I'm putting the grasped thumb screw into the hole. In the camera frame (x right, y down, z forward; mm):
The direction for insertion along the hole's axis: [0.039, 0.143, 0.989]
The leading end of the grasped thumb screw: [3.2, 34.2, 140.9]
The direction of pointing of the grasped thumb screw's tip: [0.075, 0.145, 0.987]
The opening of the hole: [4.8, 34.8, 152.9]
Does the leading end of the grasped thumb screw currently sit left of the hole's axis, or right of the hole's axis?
left
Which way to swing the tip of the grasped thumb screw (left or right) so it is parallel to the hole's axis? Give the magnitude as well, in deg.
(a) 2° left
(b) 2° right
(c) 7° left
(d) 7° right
a
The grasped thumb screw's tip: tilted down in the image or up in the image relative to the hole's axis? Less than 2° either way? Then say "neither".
neither
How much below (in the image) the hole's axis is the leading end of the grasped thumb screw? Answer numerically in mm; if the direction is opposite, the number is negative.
+1.1
